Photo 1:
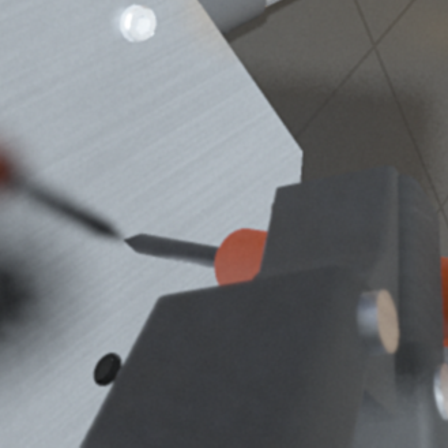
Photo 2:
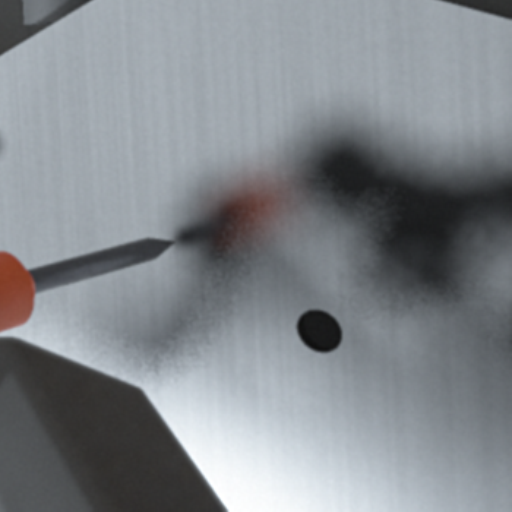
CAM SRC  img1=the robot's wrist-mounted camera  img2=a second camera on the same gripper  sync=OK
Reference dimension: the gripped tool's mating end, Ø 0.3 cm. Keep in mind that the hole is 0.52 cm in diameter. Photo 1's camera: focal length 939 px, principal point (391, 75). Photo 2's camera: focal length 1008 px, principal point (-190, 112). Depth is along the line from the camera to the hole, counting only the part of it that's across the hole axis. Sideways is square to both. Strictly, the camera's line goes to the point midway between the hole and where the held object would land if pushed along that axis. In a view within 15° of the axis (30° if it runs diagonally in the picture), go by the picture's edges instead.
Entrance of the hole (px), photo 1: (107, 369)
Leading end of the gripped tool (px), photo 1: (124, 240)
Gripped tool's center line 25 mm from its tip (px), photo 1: (225, 259)
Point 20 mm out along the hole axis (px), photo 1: (196, 416)
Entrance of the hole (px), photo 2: (319, 331)
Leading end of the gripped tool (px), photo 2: (173, 242)
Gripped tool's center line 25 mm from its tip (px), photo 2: (30, 282)
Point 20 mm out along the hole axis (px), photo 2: (240, 374)
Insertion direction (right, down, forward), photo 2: [0.74, -0.08, 0.67]
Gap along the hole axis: 0 mm
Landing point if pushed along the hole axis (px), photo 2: (174, 242)
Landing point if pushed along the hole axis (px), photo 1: (124, 240)
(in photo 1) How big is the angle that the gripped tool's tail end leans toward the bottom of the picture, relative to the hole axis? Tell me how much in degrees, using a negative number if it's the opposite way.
-5
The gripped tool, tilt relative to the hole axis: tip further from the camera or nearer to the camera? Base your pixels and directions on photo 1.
Further
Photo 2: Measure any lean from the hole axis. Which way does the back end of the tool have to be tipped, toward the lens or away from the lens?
Toward the lens
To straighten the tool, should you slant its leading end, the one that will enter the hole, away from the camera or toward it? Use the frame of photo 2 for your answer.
away
